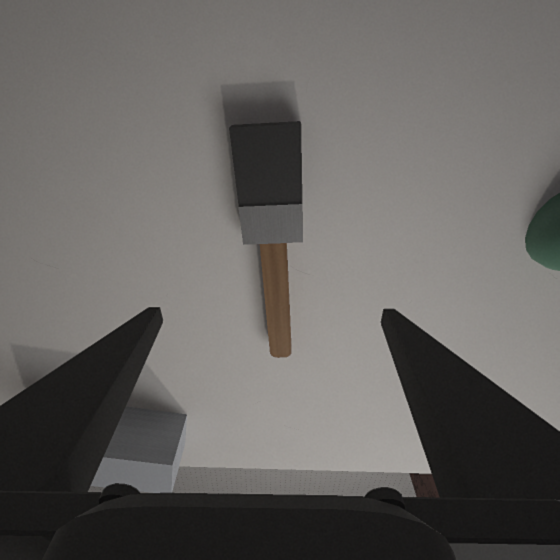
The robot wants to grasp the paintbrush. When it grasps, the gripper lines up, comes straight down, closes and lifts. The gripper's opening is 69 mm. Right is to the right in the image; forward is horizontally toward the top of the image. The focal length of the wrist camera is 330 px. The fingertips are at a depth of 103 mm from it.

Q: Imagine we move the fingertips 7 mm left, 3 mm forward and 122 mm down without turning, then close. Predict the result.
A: It's held firmly, and lifts cleanly.
